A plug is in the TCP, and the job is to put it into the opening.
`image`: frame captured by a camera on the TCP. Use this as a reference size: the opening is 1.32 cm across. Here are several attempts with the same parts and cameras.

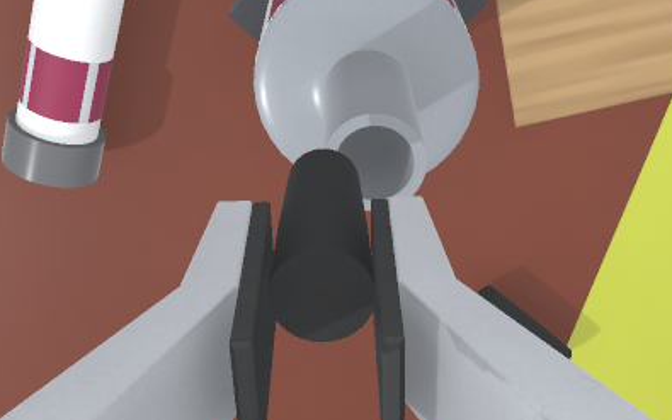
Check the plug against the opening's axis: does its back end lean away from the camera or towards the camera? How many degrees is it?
0.0°
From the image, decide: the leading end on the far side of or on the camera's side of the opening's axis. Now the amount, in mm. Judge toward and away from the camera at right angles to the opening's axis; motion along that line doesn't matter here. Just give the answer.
Camera's side, 2.0 mm
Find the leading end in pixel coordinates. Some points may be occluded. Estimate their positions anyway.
[323, 182]
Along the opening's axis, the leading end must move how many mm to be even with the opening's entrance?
11.4 mm

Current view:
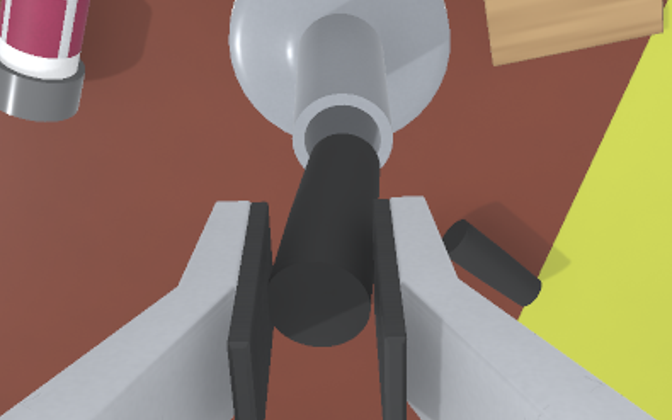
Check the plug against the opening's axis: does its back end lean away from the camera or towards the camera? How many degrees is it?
Towards, 0.1°
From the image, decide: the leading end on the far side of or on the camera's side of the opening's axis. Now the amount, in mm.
Camera's side, 5.8 mm
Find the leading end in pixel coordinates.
[344, 165]
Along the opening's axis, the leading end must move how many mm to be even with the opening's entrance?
19.5 mm
